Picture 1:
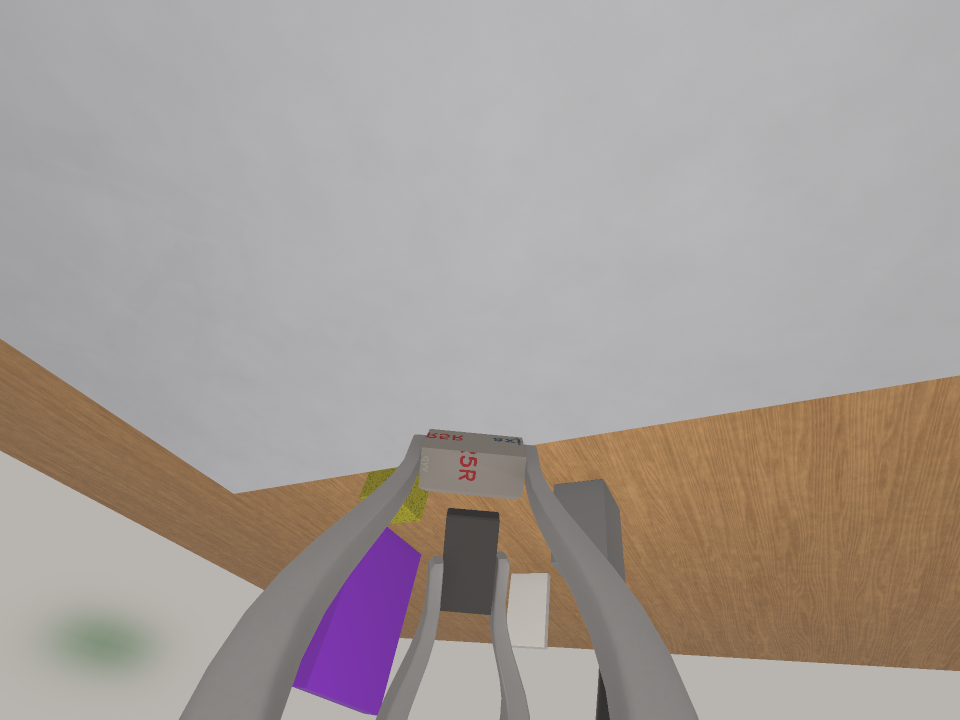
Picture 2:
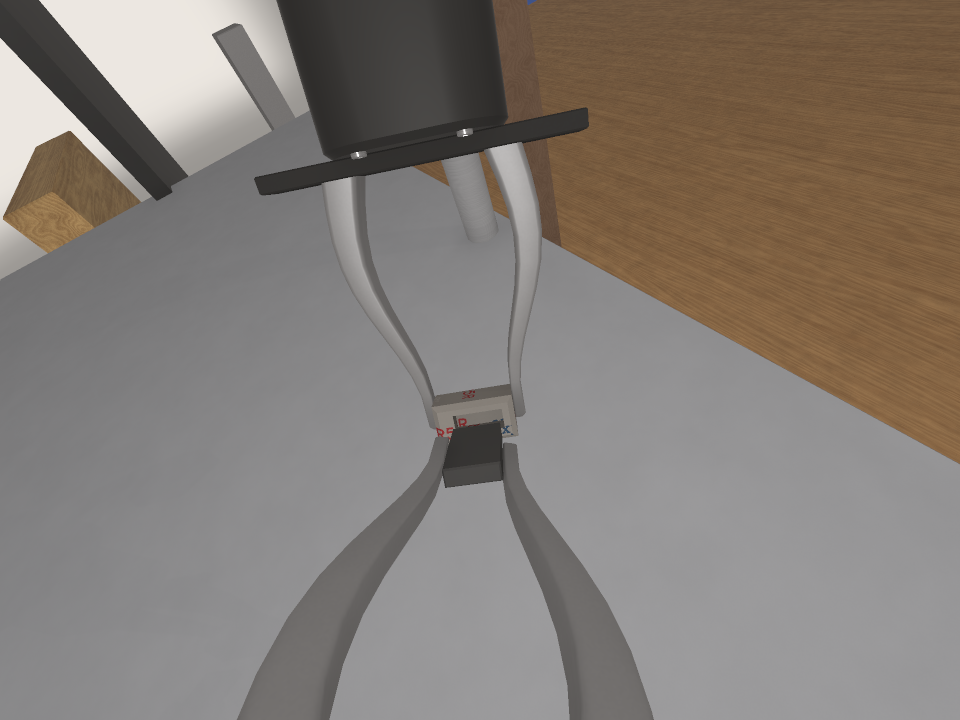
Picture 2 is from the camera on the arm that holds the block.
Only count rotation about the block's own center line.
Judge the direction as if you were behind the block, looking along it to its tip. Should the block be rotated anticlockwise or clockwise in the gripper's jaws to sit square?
clockwise
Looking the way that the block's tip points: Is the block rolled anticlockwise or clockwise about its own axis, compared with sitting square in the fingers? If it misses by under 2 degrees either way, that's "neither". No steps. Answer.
anticlockwise
